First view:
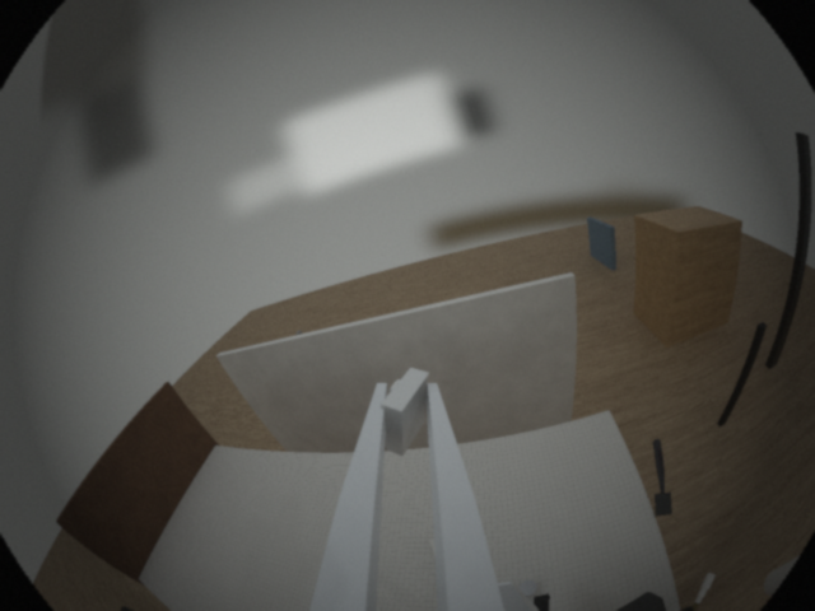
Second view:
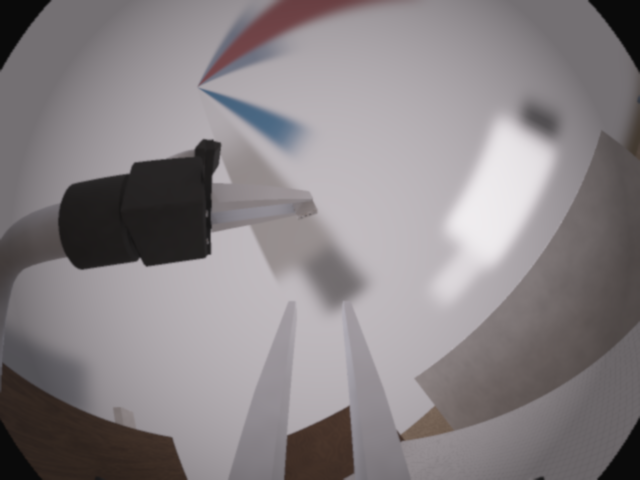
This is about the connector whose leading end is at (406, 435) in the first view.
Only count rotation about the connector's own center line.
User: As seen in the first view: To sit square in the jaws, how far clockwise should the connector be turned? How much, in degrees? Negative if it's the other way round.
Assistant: -26
